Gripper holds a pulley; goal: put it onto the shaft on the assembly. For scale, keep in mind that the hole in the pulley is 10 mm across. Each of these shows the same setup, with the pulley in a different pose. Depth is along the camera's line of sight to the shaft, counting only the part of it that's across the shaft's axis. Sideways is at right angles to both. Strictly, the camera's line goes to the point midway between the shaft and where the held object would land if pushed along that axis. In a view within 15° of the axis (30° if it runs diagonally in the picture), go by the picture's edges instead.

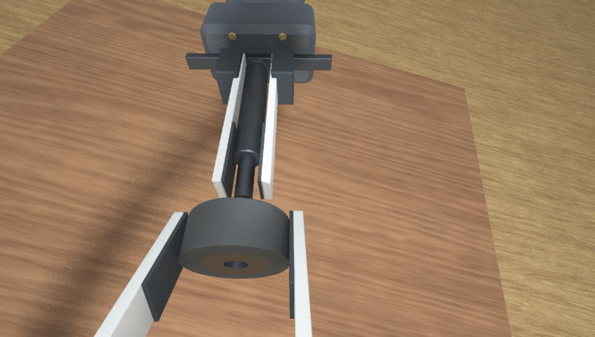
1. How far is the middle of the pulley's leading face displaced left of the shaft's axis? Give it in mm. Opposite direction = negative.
0.0
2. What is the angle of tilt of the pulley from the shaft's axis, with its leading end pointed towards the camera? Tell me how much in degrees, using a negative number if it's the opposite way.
0
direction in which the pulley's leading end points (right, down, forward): [-0.02, -0.81, 0.59]

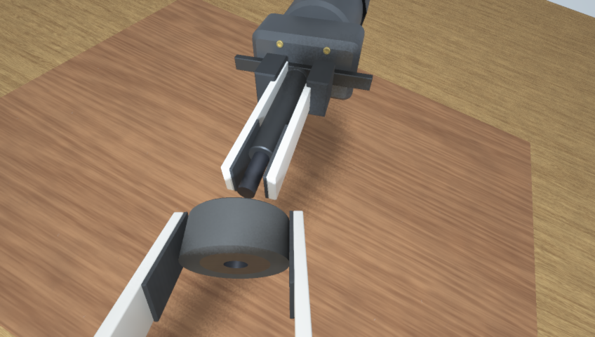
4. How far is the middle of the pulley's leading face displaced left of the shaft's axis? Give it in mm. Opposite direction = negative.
-3.0
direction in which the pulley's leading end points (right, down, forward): [-0.02, -0.81, 0.59]

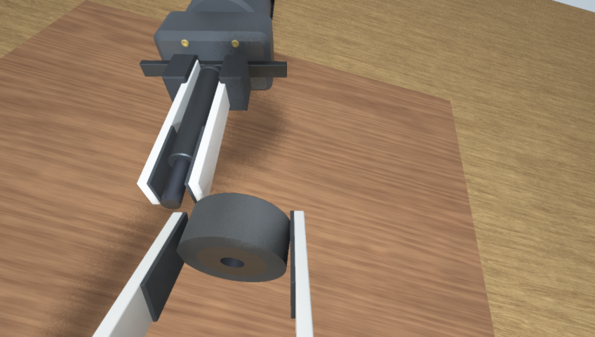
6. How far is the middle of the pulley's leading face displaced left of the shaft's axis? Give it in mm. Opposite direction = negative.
-32.6
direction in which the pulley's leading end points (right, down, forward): [0.09, -0.75, 0.66]

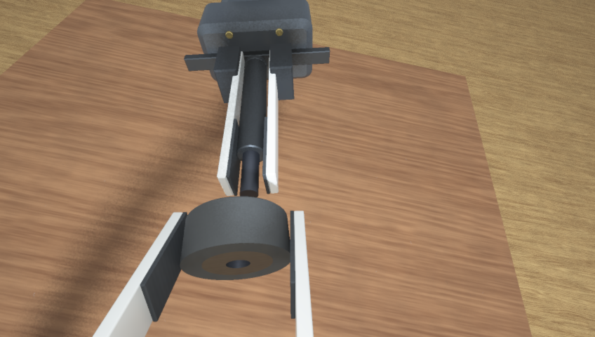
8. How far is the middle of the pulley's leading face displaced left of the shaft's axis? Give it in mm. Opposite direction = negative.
4.1
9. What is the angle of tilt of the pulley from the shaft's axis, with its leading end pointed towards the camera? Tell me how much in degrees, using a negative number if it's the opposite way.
-1
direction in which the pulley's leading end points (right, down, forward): [-0.13, -0.80, 0.59]

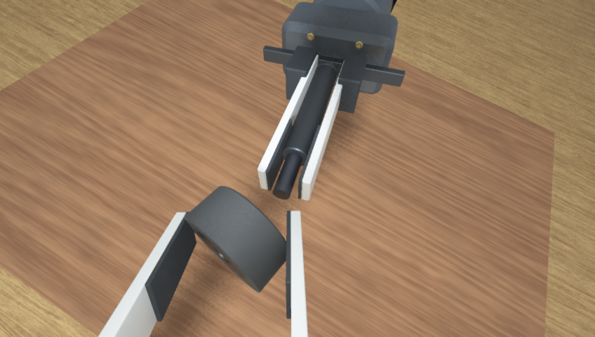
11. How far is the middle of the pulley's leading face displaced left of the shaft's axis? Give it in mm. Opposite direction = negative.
7.3
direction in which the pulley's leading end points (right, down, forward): [0.63, -0.63, 0.46]

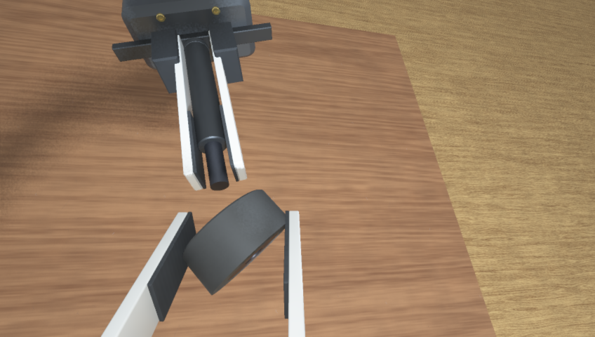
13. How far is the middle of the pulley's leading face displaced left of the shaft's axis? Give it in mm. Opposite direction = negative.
0.3
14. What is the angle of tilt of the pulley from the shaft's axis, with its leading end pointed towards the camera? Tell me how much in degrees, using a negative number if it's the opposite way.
8
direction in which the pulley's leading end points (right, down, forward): [-0.69, -0.70, 0.18]

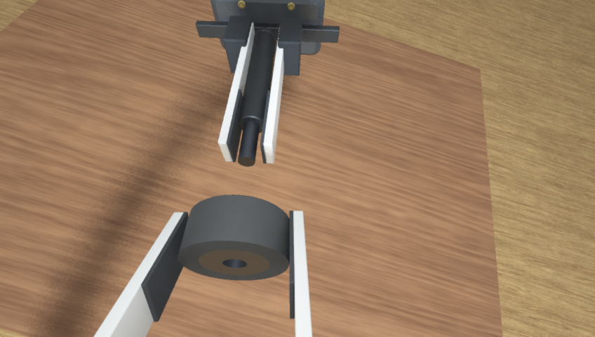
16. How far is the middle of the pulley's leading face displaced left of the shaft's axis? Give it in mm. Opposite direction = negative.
-1.7
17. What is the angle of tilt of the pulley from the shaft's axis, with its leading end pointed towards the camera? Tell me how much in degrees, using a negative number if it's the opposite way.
-8
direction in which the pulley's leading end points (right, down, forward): [0.00, -0.78, 0.63]

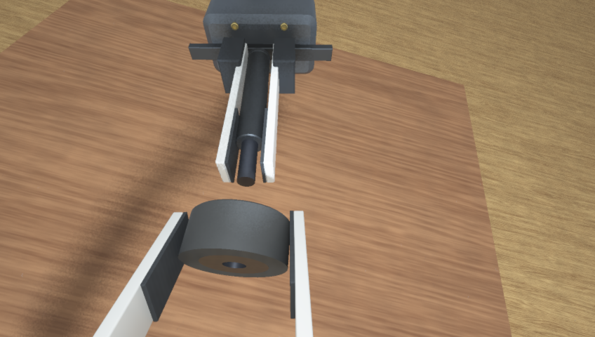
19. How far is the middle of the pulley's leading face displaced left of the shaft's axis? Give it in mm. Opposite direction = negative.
-0.2
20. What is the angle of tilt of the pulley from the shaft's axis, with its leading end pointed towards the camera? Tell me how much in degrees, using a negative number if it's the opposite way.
3
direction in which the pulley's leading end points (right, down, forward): [0.06, -0.83, 0.55]
